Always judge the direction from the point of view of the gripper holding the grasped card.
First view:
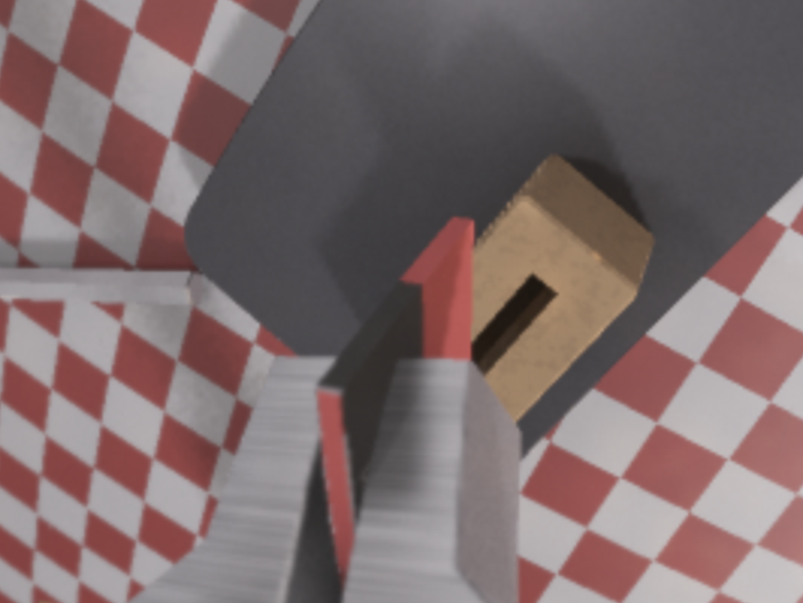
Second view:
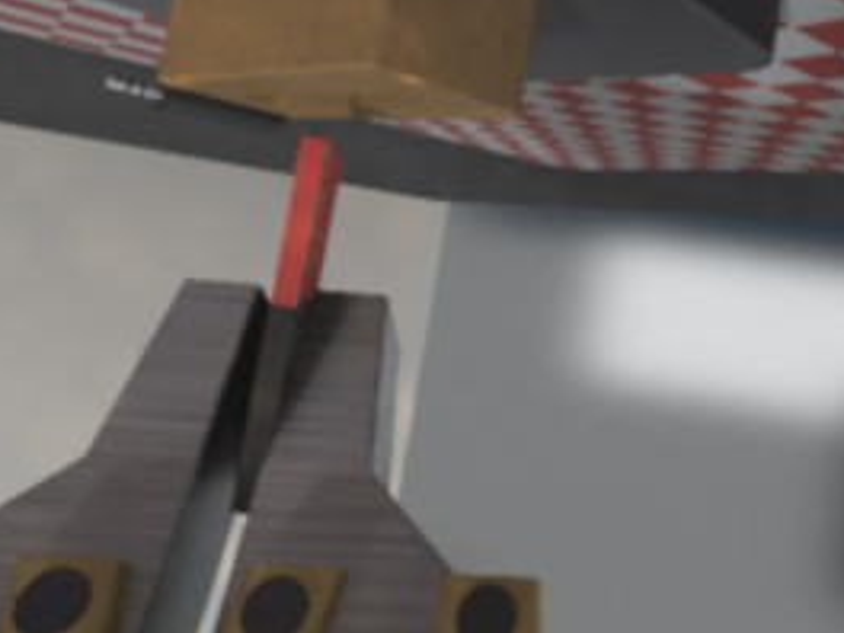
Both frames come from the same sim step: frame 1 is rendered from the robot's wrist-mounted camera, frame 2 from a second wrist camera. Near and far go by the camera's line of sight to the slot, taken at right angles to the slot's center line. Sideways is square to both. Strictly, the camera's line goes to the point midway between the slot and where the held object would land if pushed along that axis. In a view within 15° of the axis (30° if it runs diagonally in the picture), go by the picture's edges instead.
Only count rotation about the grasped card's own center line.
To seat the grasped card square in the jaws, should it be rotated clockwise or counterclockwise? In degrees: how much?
Counterclockwise, 12°
